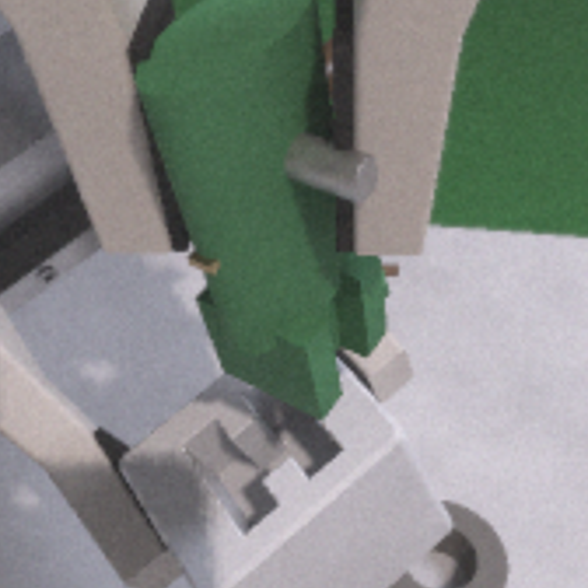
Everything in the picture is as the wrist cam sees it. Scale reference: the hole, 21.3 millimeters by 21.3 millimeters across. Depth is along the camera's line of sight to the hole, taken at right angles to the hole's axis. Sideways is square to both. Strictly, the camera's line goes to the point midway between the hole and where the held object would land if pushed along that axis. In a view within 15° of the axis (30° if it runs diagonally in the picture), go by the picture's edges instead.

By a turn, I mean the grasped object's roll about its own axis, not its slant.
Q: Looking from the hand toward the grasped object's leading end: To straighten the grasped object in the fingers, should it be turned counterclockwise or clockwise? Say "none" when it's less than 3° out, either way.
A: Counterclockwise
